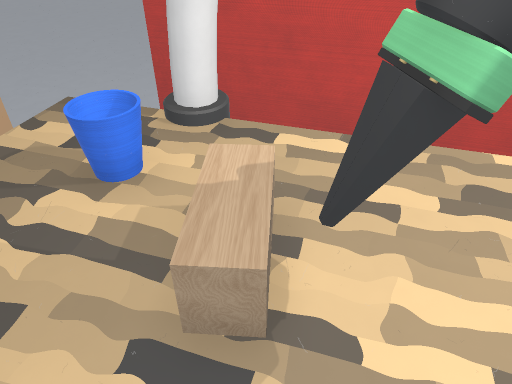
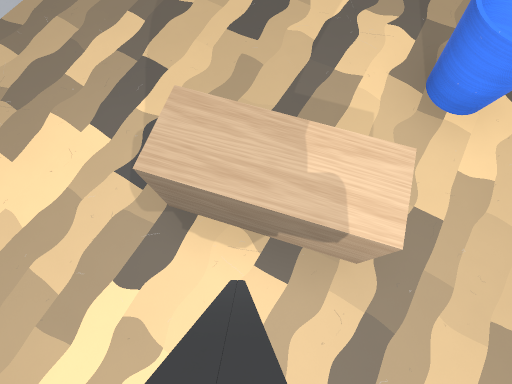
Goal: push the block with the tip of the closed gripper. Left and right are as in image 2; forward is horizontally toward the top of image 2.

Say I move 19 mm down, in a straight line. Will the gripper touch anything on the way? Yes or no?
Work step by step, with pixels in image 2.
Path of the gripper's tip: [237, 288] to [239, 288]
Height above the table: 43 mm to 23 mm
Nothing is in the way.
Answer: No

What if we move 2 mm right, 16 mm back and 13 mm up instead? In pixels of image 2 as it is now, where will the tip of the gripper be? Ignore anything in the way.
[239, 322]

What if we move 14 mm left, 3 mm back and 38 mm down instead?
[219, 294]

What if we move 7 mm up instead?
[237, 287]
